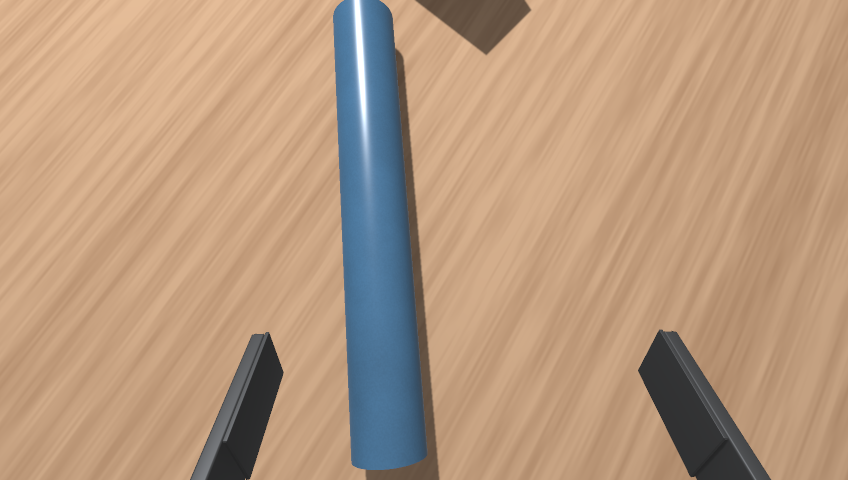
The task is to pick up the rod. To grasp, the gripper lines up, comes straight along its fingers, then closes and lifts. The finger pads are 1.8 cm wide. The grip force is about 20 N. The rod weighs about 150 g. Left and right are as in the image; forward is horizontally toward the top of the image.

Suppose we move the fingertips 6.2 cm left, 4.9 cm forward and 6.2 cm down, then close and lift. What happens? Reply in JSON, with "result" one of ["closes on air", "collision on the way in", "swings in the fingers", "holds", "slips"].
{"result": "holds"}
